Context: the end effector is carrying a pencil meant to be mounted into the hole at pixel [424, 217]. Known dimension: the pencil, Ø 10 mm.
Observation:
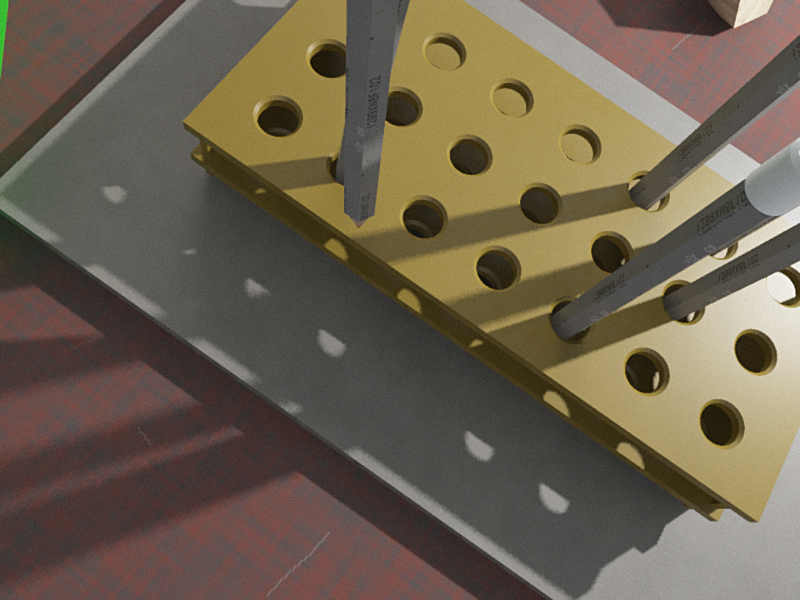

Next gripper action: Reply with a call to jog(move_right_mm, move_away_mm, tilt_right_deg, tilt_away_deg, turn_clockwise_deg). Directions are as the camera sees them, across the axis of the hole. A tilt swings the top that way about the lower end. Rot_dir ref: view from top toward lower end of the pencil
jog(17.9, 14.7, 5, 1, 0)
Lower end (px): (358, 226)
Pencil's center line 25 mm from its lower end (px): (360, 188)
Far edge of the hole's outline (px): (430, 199)
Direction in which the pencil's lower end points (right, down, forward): [-0.08, 0.30, 0.95]
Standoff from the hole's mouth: 7.1 mm
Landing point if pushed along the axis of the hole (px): (355, 235)
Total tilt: 5.1°
